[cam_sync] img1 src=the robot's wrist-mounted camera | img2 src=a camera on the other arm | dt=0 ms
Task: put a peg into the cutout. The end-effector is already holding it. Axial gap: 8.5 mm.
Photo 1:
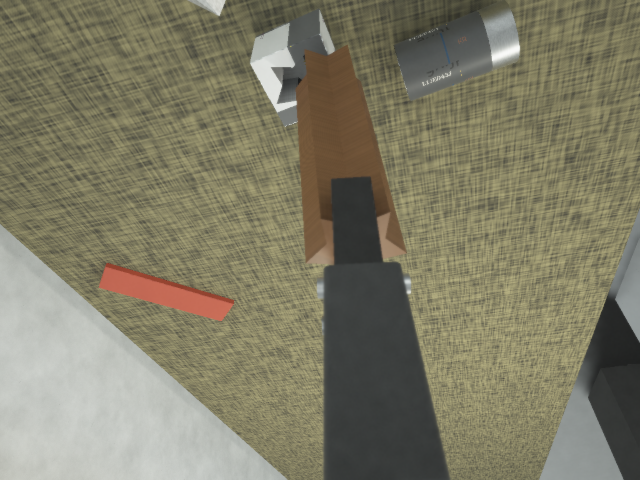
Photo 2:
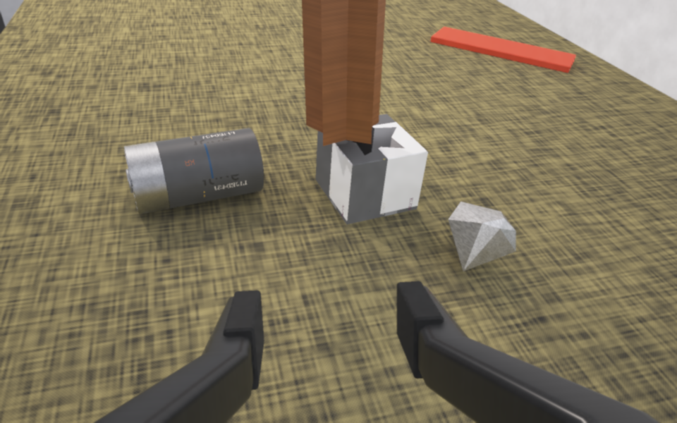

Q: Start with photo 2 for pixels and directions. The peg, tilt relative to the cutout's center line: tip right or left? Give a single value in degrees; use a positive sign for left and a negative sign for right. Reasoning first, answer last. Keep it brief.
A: Tip at (343, 129)
50 mm back along its center line: (345, 21)
If it were straight, that would be at (352, 21)
The difference has a component of 7.1 px left
At about 2.42 px/mm, that's 7.1 / 2.42 = 2.9 mm
Its back end leans asin(2.9 / 50) = 3° that way, so its tip points right
=> -3
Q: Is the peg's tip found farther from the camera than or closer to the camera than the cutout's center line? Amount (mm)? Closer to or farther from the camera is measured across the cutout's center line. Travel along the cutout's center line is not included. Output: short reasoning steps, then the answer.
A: Photo 2: tip at (343, 129), cutout at (371, 137)
Photo 1: tip at (327, 75), cutout at (300, 84)
Let g be the gap along the axis, d the offset away from photo 2's camera, and s the offset to the right in photo 2
s ≈ -13.6 mm
In photo 2 it looks 2.2 mm out along the axis: 0.88 g + 0.48 d + 0.01 s = 2.2
In photo 1 it looks -5.3 mm out along the axis: 0.46 g + 0.89 d - 0.02 s = -5.3
Solving: g = 8.5 mm, d = -10.6 mm
=> closer, 10.6 mm
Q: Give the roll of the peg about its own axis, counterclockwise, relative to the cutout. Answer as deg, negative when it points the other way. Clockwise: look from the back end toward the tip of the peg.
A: -18
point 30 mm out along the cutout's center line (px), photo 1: (299, 113)
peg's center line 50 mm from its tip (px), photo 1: (336, 128)
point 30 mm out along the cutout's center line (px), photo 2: (377, 79)
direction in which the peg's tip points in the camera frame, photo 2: [0.00, 0.80, 0.60]
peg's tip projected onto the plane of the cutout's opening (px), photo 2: (342, 145)
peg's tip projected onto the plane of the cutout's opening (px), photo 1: (327, 67)
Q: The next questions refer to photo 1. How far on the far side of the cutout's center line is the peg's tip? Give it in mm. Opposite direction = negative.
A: -9.5
